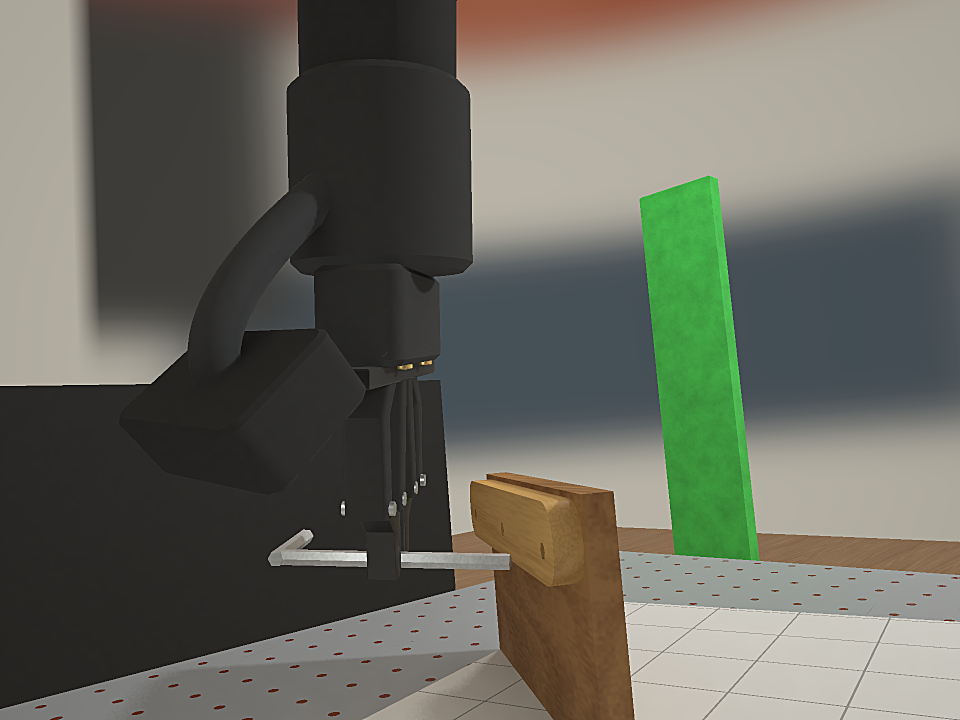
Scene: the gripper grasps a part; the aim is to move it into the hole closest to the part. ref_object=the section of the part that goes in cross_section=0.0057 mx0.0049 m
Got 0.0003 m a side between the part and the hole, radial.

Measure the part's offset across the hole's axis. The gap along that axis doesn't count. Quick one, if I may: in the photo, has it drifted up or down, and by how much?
Down, 2.6 mm
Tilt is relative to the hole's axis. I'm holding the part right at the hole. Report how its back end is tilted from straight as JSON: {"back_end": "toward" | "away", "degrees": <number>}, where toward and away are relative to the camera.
{"back_end": "away", "degrees": 16}
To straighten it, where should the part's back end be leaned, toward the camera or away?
It should be leaned toward the camera.
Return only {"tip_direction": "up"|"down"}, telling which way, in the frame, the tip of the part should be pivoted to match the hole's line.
{"tip_direction": "up"}
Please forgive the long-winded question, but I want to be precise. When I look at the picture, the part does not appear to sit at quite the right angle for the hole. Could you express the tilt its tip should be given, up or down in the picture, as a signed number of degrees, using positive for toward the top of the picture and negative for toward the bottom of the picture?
+7°
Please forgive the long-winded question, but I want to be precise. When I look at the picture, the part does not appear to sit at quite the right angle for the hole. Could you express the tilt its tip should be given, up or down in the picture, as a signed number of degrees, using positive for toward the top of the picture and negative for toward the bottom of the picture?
+7°
